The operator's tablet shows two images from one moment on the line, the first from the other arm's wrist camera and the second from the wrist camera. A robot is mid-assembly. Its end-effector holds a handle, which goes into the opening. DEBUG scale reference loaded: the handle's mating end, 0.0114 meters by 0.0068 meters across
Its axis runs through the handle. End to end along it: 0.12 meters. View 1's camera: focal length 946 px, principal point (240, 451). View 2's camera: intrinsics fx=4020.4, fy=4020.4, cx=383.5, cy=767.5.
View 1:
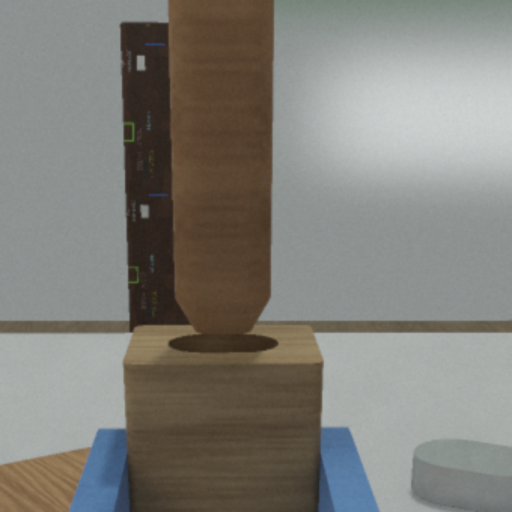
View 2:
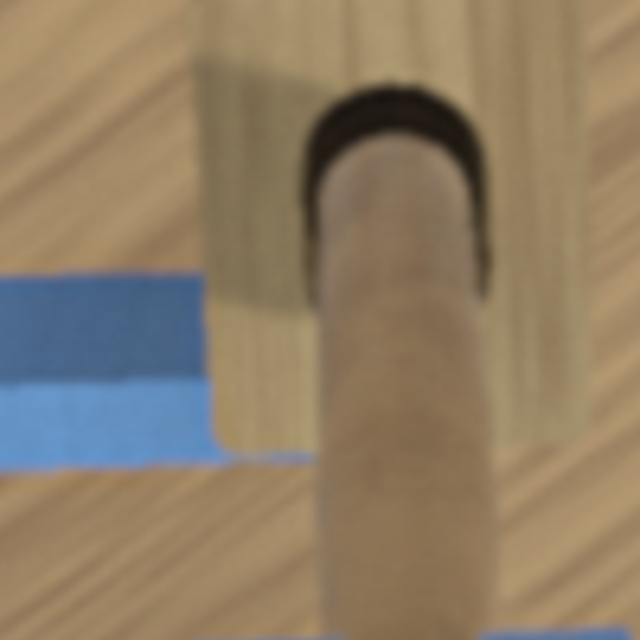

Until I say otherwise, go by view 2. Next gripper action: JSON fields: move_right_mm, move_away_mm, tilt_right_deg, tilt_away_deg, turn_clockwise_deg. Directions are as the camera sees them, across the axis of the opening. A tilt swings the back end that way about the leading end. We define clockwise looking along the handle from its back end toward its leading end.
{"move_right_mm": 0.0, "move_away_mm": 0.0, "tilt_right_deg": 0, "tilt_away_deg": 0, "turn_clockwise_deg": 0}
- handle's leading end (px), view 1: (223, 330)
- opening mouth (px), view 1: (223, 343)
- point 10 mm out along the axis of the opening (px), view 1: (222, 260)
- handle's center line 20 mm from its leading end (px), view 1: (222, 157)
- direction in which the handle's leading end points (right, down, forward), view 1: [0.00, 0.93, 0.36]
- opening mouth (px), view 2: (395, 222)
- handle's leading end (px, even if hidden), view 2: (395, 232)
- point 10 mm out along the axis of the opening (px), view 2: (397, 288)
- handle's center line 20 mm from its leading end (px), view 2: (401, 375)
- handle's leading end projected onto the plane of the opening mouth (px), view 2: (395, 222)
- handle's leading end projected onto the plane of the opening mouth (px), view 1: (223, 343)
